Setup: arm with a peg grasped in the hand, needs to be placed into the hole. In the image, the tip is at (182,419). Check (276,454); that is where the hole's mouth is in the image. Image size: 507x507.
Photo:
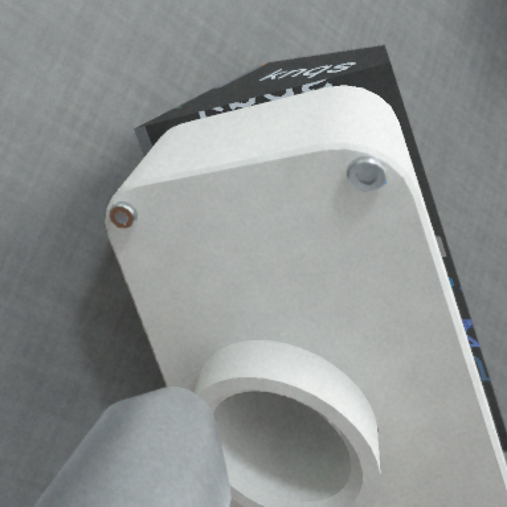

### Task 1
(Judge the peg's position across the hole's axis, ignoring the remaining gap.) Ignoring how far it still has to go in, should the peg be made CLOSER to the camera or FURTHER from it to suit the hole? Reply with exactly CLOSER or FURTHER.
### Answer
FURTHER
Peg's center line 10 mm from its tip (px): (162,459)
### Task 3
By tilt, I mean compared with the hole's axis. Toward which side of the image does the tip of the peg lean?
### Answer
Right
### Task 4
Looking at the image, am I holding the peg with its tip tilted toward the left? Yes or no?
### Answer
No
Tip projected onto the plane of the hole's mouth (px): (196,374)
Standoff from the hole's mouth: 10.4 mm
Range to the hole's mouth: 11.9 cm
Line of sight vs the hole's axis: 46.1°
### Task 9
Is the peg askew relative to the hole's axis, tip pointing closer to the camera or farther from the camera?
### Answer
Farther
